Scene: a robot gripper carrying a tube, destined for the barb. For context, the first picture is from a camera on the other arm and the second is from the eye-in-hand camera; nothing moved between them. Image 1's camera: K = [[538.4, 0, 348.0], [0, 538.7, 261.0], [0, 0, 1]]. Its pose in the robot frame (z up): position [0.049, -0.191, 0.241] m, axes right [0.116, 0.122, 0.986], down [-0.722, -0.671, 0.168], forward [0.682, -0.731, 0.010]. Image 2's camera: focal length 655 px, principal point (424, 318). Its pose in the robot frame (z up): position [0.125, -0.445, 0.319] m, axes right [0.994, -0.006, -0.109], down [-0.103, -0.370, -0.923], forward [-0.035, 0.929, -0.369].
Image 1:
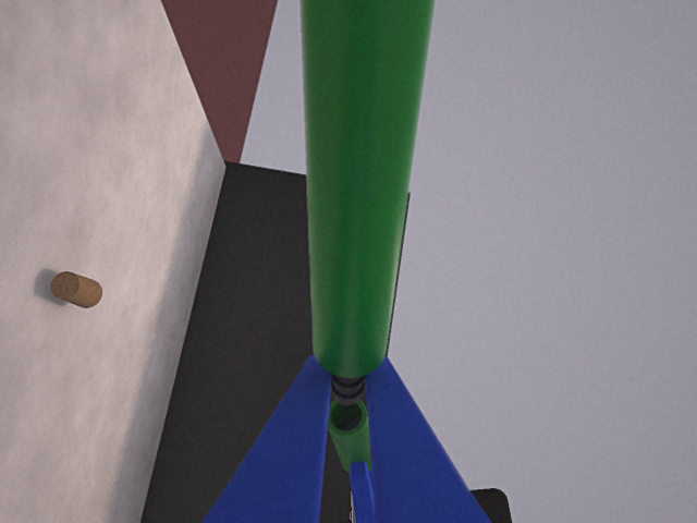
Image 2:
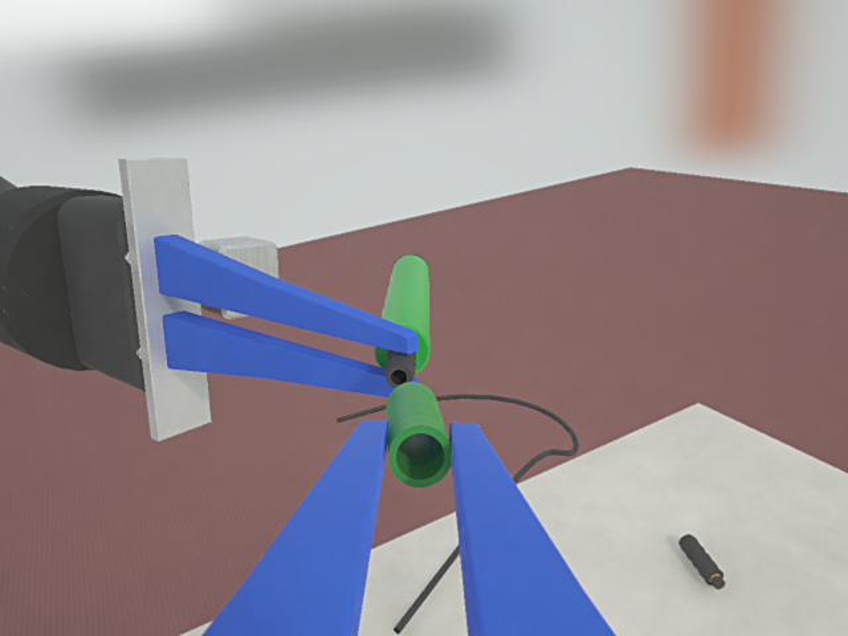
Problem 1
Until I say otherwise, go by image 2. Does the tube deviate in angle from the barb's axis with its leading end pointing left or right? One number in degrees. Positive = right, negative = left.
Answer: -3

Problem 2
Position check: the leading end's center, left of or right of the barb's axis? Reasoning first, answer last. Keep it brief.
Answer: Leading end at (411, 406), barb at (398, 377)
Gap along the axis ≈ 17.6 mm
Pushed straight on, it lands at (413, 376)
Its miss has a component of 14.3 px right
Scale that way ≈ 4.13 px/mm
Offset = 14.3 / 4.13 = 3.5 mm
So: right

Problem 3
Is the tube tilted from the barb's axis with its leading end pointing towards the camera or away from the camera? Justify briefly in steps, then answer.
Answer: If it were straight, the tube would be seen about 24° from end-on
It's seen about 16° from end-on
Its tail end leans 24 - 16 = 8° towards the camera, so its leading end points away from the camera
So: away

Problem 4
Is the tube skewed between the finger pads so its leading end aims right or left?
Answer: left

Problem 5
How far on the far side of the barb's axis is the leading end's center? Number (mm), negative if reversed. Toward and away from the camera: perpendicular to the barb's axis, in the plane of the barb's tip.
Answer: -0.5
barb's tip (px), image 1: (347, 393)
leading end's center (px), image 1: (346, 415)
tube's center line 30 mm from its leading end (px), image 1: (358, 455)
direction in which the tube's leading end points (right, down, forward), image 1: [-0.12, -0.63, -0.77]
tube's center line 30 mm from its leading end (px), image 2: (420, 454)
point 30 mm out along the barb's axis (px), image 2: (392, 432)
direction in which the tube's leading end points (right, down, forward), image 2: [-0.07, -0.14, 0.99]
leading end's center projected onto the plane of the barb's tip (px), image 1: (348, 379)

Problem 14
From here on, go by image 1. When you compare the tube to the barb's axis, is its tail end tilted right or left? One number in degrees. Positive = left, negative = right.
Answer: -8

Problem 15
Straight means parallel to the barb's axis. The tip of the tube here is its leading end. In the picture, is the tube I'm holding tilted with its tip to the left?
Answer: Yes
